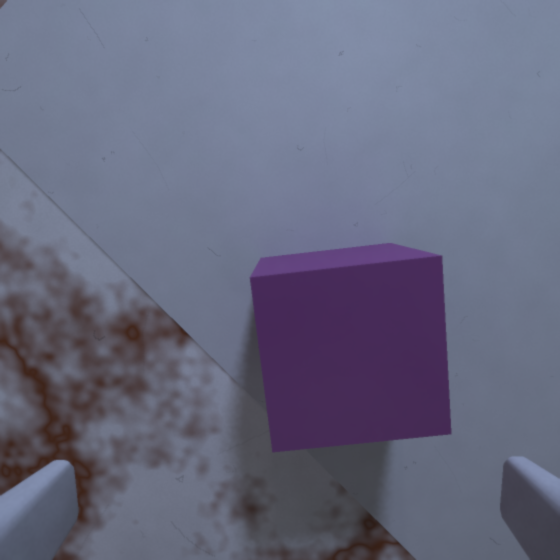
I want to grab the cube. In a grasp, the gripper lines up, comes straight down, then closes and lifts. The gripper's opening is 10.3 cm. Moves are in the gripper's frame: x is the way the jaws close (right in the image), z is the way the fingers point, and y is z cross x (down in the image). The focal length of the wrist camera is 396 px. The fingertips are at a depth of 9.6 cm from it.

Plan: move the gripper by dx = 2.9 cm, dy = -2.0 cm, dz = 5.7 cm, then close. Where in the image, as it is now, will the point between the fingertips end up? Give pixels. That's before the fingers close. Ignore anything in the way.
[362, 336]

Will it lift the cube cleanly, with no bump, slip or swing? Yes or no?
Yes

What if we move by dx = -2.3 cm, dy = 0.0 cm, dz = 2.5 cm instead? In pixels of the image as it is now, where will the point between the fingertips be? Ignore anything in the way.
[211, 432]

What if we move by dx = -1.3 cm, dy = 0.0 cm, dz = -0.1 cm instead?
[234, 490]
